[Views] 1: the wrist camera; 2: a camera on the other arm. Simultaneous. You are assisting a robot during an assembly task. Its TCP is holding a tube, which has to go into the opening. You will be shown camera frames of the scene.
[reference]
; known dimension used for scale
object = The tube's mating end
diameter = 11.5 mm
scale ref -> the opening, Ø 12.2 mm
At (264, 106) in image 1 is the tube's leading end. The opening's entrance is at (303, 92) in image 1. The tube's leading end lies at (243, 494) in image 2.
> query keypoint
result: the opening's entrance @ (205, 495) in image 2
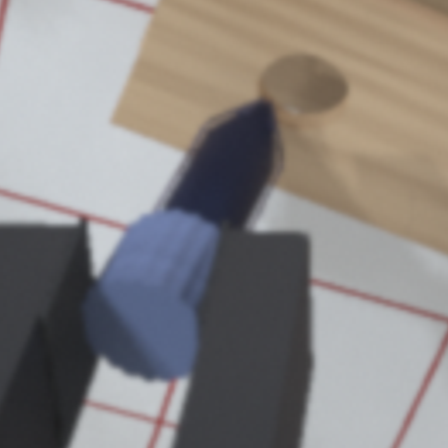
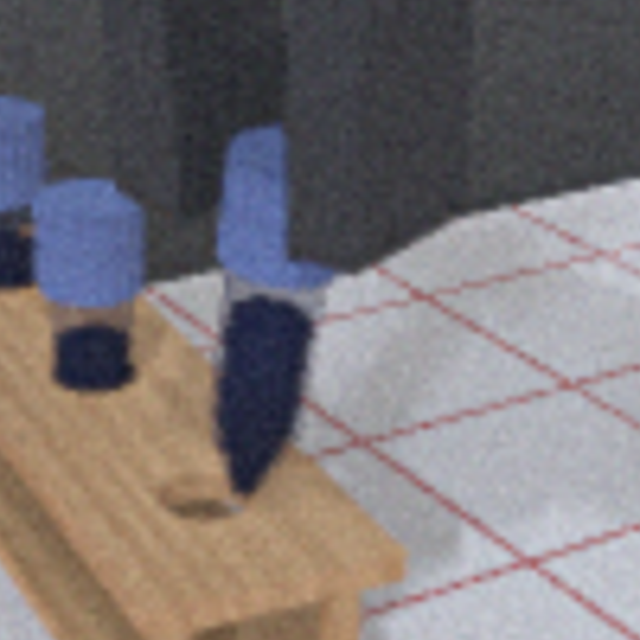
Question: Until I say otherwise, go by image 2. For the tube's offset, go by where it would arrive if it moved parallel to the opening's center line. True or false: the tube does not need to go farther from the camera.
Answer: False

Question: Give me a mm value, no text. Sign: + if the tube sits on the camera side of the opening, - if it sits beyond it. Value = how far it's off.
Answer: 2

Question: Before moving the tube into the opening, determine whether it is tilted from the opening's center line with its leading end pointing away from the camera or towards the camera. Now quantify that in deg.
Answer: 7 deg away

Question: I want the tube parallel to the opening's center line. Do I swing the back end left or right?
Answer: left

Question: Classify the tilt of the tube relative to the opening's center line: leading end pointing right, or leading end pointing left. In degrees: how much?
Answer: 6 deg left
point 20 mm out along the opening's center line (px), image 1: (284, 186)
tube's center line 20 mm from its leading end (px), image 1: (215, 197)
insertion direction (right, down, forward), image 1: [0.04, -0.54, 0.84]
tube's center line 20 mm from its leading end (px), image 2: (265, 351)
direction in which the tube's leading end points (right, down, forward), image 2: [-0.13, 0.74, 0.66]
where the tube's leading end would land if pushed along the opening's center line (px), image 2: (243, 505)
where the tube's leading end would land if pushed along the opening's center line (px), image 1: (266, 99)

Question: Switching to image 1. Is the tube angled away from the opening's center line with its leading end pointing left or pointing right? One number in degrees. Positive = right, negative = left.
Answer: 9

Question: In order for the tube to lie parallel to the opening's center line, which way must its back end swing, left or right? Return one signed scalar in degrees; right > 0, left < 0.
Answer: 9
